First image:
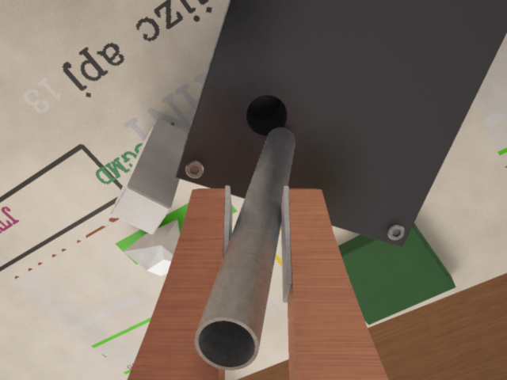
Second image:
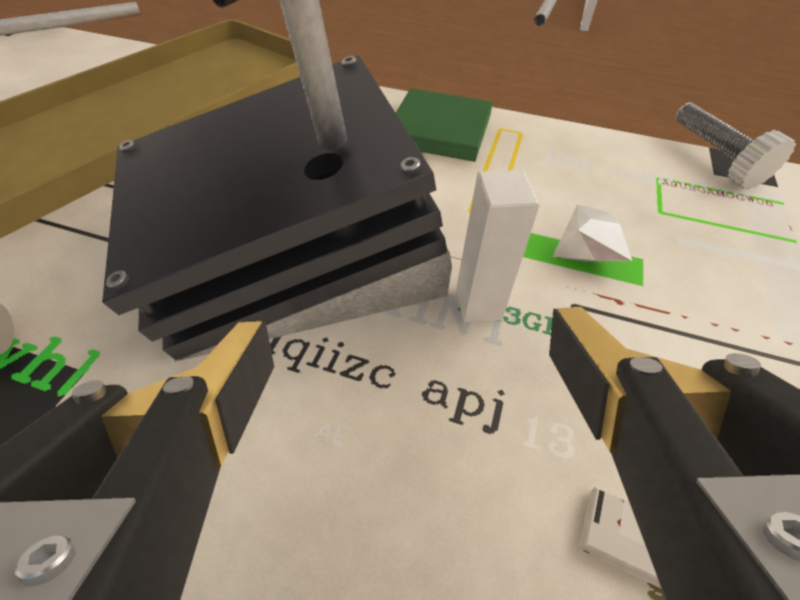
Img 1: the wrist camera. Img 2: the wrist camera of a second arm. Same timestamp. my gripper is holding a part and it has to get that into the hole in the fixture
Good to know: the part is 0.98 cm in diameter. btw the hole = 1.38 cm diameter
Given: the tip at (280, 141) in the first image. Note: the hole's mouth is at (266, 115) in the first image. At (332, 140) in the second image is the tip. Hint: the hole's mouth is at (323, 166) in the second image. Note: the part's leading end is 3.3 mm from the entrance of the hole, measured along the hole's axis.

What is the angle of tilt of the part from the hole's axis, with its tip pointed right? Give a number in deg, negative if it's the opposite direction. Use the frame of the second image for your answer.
-6
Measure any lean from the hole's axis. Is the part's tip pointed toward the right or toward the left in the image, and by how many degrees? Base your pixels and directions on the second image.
Toward the left, 6°
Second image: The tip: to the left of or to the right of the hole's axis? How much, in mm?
right, 6.1 mm
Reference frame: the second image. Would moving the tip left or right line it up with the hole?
left
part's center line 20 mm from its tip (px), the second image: (320, 87)
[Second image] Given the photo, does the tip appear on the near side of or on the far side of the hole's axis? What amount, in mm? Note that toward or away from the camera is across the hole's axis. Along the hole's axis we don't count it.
far side, 7.0 mm
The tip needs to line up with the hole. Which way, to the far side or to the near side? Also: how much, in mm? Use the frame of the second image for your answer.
near side, 7.0 mm
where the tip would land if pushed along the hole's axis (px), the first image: (280, 138)
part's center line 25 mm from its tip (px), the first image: (274, 167)
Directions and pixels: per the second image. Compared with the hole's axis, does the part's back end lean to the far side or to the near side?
near side
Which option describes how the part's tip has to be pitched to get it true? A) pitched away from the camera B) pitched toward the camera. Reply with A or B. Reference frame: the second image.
B
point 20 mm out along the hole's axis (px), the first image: (271, 129)
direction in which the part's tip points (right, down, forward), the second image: [0.06, 0.49, 0.87]
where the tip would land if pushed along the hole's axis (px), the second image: (335, 148)
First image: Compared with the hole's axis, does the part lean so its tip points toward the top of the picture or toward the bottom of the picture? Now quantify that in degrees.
up, 2°
